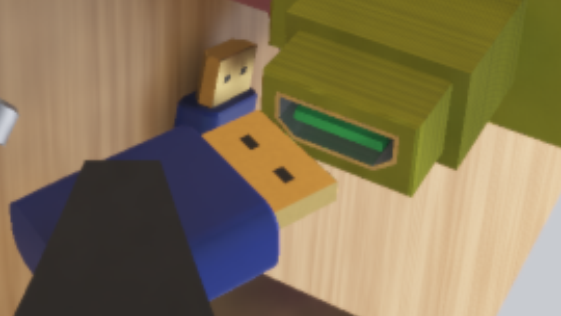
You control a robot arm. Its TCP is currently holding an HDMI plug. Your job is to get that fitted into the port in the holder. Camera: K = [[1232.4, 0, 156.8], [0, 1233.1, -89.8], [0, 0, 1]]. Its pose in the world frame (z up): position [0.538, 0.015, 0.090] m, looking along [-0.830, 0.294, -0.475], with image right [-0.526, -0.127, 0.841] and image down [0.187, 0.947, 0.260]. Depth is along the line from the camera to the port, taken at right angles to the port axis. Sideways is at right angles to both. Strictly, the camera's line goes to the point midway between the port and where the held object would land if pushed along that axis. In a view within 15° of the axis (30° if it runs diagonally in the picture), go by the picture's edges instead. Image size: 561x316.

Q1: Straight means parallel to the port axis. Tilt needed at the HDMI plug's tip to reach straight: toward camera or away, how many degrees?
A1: Away, 15°
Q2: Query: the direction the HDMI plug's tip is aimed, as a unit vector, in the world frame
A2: [-0.86, -0.26, 0.43]
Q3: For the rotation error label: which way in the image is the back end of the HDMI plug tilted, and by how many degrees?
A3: Left, 21°
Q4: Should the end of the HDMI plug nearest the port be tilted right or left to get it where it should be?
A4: left
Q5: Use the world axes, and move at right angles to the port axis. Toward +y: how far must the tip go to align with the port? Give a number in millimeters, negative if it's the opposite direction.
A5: 2.7
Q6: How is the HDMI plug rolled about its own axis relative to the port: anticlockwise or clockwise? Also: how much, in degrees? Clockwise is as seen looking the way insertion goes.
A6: 0°
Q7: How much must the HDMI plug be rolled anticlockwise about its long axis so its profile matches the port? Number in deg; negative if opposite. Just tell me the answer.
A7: 0
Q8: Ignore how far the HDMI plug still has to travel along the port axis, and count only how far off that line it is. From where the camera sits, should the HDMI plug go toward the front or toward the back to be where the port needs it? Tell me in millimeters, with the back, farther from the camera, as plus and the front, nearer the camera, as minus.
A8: +2.4 mm
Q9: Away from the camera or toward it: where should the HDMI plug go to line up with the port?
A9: Away from it
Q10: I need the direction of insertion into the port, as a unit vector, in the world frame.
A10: [-0.97, -0.24, 0.00]
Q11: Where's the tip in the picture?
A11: (297, 158)
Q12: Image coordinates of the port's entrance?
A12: (334, 134)
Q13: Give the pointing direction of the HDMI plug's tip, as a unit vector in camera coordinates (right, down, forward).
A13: [0.85, -0.30, 0.44]
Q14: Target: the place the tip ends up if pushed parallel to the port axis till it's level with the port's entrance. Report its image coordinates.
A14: (334, 114)
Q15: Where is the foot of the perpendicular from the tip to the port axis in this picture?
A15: (298, 179)
